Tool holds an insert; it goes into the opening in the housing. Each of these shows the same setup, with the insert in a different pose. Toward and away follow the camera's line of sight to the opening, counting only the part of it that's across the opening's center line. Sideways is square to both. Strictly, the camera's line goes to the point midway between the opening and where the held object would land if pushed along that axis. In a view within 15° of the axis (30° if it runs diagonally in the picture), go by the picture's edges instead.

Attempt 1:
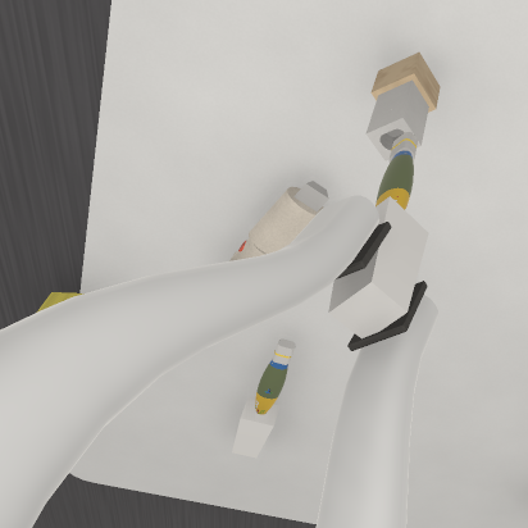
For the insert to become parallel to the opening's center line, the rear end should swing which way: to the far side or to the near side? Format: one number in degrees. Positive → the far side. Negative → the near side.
+6
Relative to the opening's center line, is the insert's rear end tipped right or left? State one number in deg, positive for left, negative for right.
0
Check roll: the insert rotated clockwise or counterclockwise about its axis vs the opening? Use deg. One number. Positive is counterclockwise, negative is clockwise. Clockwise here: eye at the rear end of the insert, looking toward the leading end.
+12
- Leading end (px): (405, 142)
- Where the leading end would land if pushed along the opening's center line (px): (407, 133)

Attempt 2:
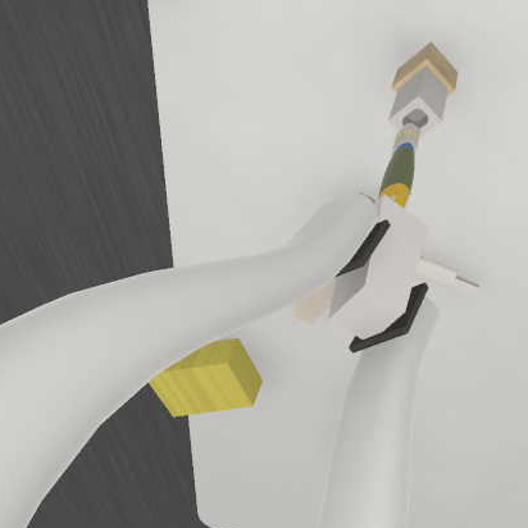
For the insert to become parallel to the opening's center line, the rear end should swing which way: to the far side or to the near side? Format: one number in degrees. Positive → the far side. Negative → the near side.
-1
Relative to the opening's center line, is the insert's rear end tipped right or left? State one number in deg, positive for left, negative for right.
-1
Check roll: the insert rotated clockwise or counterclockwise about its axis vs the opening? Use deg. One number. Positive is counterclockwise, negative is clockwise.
+7
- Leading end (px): (408, 133)
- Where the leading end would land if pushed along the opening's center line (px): (412, 116)

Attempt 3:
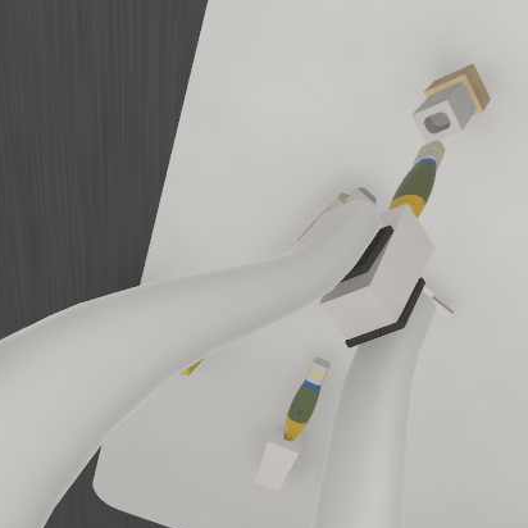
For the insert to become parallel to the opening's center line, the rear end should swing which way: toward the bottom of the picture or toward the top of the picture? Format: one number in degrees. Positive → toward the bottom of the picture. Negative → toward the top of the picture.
-5
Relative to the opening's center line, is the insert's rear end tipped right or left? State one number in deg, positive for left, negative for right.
-2
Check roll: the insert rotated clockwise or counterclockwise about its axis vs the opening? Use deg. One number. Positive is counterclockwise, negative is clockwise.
0
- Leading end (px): (432, 149)
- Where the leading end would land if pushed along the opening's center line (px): (443, 134)

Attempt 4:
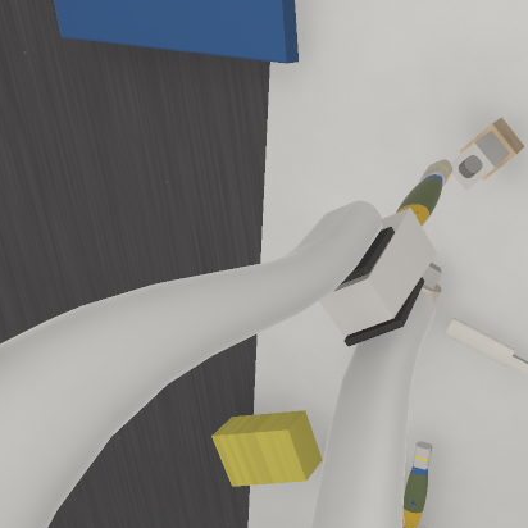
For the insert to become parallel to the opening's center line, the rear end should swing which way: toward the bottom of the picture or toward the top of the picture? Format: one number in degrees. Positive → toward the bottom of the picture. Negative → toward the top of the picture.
-8
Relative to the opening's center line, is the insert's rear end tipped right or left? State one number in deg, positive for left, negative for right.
-4
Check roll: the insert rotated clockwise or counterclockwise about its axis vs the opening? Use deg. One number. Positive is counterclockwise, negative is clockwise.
-16
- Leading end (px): (440, 168)
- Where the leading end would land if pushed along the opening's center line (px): (455, 158)

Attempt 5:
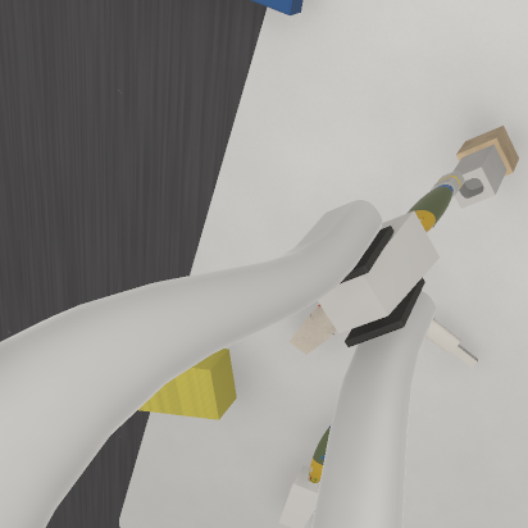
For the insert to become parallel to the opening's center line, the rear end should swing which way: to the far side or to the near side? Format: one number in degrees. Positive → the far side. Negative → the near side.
+1
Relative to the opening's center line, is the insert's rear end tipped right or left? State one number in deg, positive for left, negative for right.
+2
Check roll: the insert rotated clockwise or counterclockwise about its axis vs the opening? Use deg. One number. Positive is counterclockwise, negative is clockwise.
0
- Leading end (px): (452, 180)
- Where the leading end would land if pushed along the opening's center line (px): (461, 167)

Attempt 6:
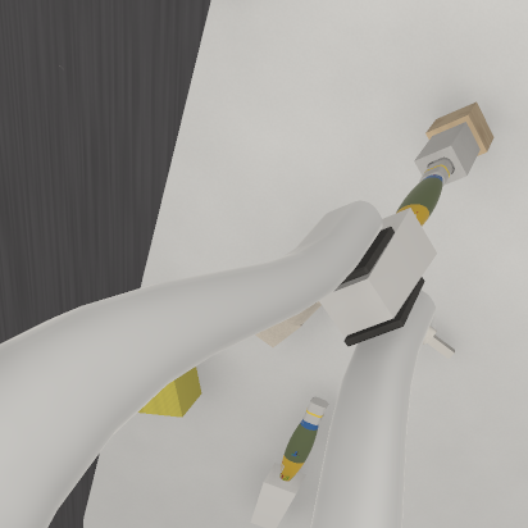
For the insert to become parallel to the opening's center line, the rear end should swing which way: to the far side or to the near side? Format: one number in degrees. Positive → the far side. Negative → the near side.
0
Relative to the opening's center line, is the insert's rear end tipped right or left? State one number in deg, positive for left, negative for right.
0
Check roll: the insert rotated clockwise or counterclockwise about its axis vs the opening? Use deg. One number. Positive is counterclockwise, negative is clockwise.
0
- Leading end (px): (440, 168)
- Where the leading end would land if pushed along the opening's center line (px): (440, 168)

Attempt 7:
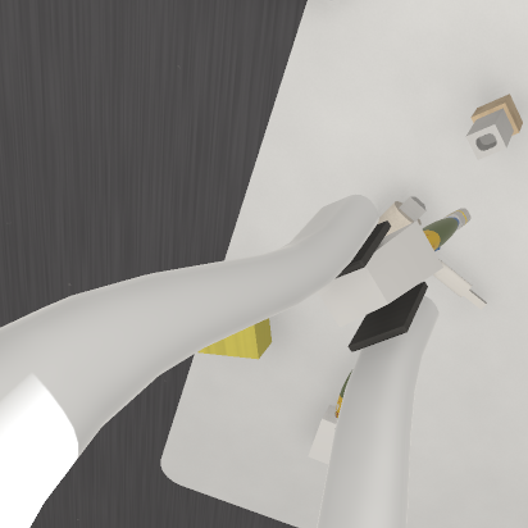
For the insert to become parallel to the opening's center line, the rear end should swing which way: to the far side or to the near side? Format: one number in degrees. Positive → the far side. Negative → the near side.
+8
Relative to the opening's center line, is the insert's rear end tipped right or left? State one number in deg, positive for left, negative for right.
+9
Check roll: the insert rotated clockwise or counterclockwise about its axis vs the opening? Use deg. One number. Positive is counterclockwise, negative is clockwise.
+4
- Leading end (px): (459, 217)
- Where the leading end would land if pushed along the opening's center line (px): (489, 154)

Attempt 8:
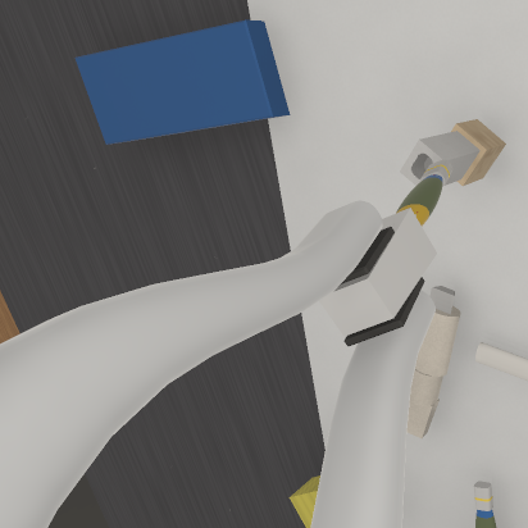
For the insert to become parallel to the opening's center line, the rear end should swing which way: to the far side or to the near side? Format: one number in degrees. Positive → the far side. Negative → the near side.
+11
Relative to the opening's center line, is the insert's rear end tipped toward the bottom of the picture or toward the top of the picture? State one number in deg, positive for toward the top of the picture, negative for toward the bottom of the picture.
-14
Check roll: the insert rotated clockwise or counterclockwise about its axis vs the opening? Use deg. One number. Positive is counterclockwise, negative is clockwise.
-31
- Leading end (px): (440, 168)
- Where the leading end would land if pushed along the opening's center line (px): (442, 168)
